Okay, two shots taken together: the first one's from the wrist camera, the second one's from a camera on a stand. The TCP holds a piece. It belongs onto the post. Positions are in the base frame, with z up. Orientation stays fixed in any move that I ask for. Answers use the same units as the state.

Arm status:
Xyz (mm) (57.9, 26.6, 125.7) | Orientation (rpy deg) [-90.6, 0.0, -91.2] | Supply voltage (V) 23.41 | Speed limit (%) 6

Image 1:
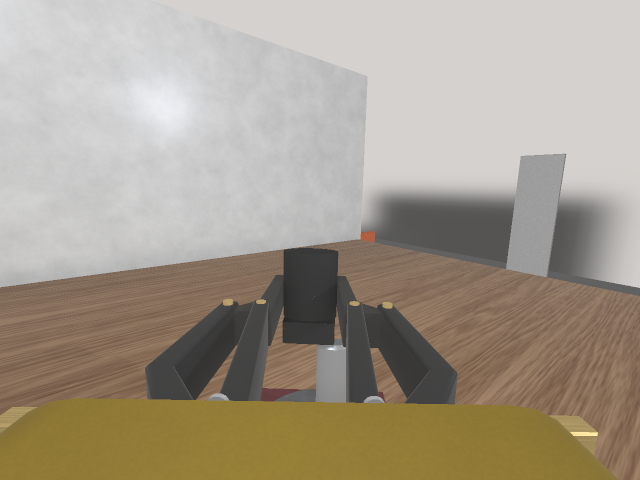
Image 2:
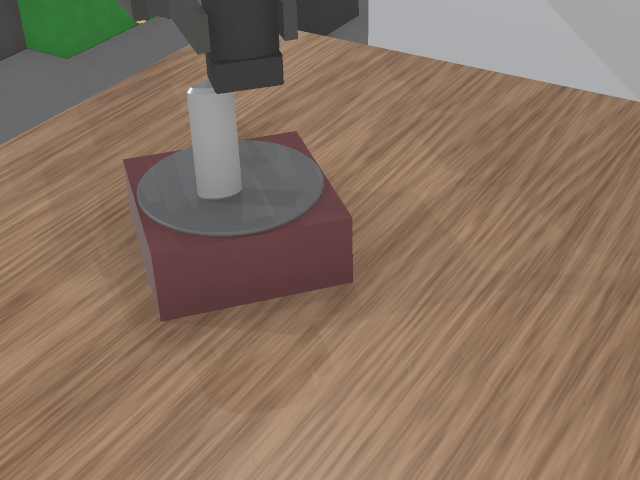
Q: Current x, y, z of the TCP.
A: (57.9, 26.6, 125.7)

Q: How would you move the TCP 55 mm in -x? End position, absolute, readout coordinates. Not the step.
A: (2.9, 26.6, 125.7)

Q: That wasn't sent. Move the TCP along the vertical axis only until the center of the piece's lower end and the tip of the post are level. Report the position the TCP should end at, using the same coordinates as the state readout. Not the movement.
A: (57.9, 26.6, 124.3)

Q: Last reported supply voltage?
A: 23.41 V
